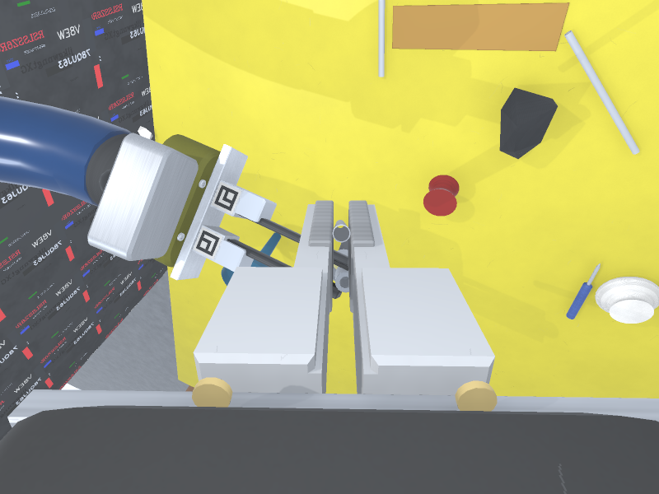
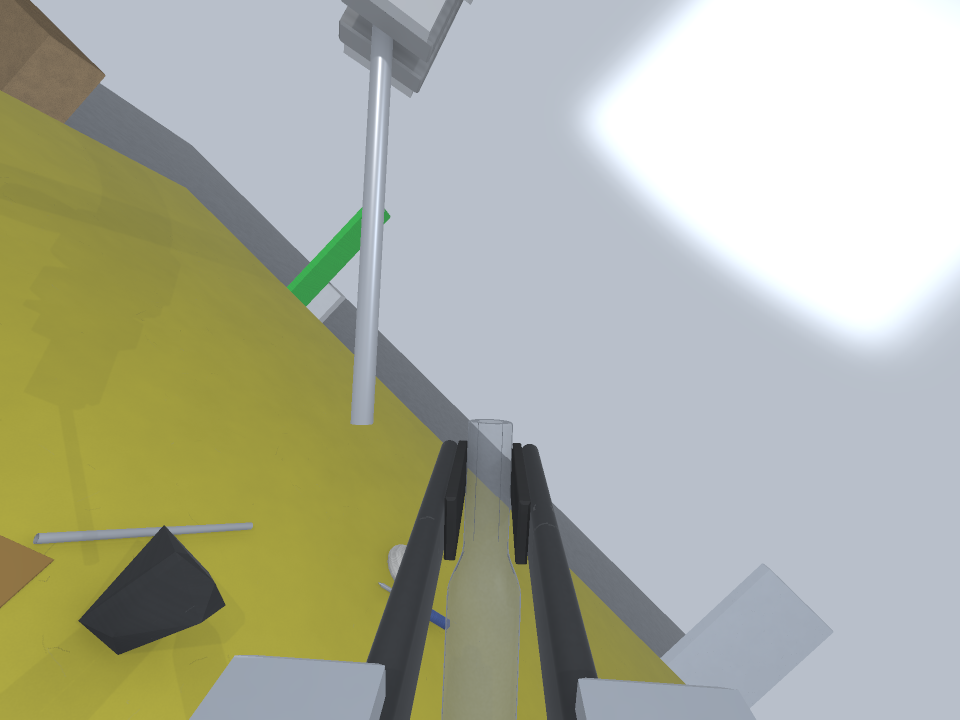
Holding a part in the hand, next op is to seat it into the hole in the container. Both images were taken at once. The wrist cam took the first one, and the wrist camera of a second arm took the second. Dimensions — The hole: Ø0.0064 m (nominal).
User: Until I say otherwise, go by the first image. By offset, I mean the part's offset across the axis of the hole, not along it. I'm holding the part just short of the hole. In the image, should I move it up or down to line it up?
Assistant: down
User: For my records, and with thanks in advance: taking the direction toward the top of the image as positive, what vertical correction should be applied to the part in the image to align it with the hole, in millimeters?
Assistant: -32 mm
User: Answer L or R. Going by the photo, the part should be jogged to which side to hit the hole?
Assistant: R
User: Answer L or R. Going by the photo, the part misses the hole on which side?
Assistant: L
